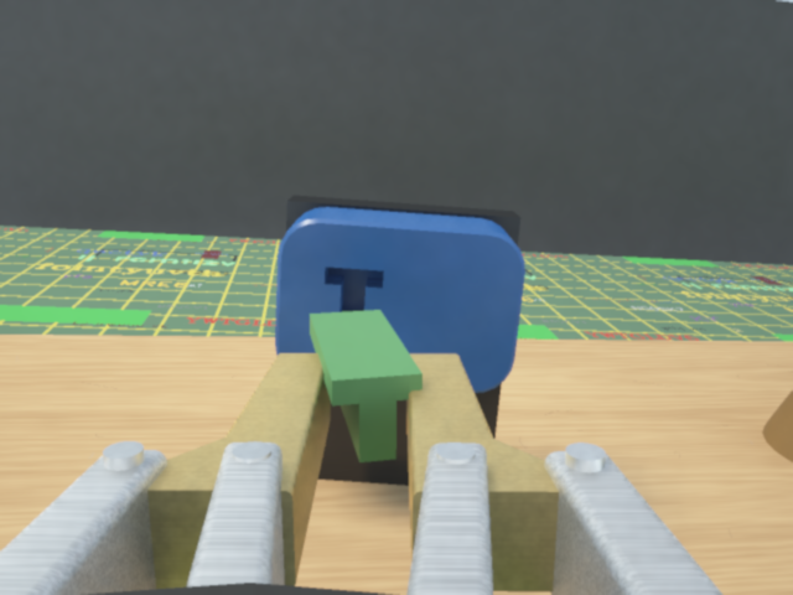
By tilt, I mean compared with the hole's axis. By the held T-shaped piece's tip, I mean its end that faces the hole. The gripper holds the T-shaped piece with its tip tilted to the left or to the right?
The tip is tilted to the left.
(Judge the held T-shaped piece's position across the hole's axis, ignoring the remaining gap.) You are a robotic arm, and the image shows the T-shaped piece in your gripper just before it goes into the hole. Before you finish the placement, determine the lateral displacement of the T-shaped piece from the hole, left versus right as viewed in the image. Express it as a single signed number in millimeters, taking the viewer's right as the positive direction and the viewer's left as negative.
+0.7 mm
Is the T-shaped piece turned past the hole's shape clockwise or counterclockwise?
counterclockwise
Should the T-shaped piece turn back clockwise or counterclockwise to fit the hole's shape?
clockwise
